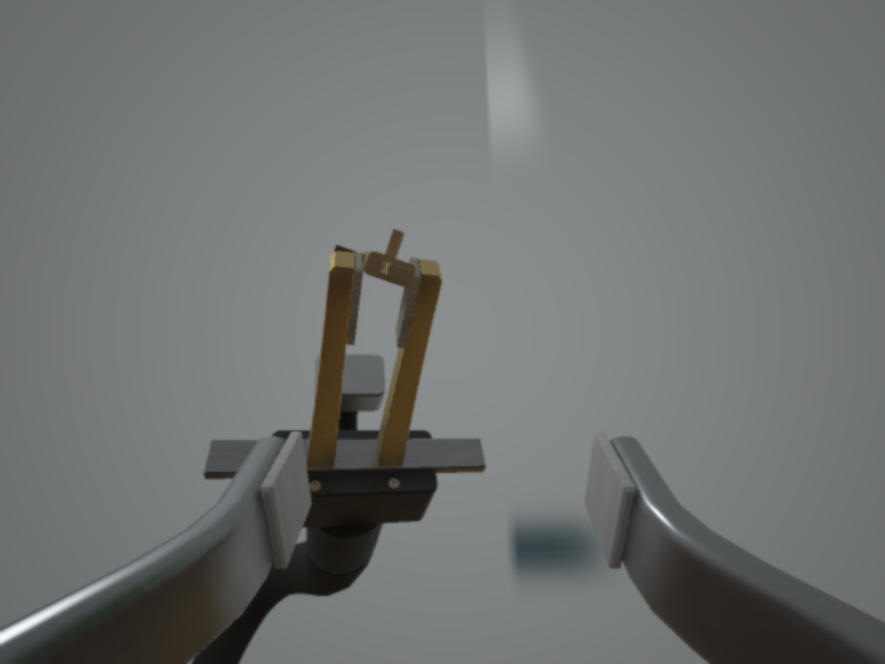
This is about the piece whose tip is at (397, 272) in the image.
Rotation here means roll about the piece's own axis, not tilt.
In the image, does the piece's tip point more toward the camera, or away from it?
Toward
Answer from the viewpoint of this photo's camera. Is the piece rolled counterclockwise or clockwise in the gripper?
Clockwise
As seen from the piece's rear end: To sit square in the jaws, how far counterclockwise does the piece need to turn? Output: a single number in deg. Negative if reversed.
-14
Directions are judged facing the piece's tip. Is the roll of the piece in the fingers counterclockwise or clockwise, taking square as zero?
Clockwise
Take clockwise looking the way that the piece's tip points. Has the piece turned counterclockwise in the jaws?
Yes
